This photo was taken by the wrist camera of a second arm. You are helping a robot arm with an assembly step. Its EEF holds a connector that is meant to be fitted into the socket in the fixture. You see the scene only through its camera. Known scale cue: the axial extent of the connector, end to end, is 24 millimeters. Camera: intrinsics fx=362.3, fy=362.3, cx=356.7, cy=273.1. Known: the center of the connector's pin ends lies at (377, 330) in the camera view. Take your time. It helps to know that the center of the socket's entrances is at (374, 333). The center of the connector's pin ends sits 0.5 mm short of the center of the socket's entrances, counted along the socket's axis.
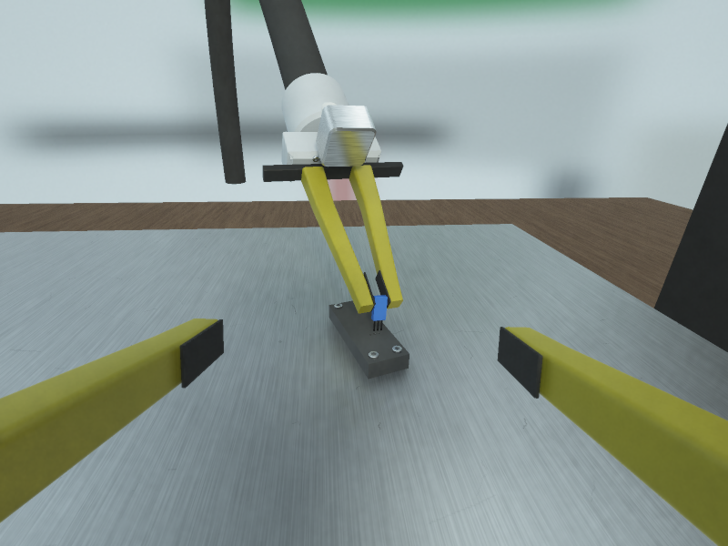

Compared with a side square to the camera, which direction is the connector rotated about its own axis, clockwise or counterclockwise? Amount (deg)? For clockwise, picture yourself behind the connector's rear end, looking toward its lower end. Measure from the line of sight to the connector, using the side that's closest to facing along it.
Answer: Hard to tell from this view: somewhere between 6° clockwise and 40° counterclockwise. I'd look again from closer, or from another side.
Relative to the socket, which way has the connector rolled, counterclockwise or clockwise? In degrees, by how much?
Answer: Can't tell exactly from this view: somewhere between 13° clockwise and 33° counterclockwise. I'd look again from closer, or from another side.
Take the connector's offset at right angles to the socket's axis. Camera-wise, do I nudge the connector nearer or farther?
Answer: nearer
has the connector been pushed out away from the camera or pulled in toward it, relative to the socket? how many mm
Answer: pushed out away from the camera, 3.1 mm
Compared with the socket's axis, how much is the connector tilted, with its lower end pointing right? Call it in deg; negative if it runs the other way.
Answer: -2
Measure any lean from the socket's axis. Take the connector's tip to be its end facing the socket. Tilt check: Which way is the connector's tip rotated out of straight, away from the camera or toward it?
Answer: The tip is rotated 10° toward the camera.
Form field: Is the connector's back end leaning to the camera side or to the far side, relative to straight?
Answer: The back end leans 10° to the far side.
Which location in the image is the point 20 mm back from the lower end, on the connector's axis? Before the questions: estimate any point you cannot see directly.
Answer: (379, 301)
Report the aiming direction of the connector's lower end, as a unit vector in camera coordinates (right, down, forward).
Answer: [-0.06, 0.97, 0.25]
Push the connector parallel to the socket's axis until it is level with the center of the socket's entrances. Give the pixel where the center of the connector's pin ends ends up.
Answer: (377, 331)
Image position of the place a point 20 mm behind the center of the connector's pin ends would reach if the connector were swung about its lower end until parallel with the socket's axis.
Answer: (378, 303)
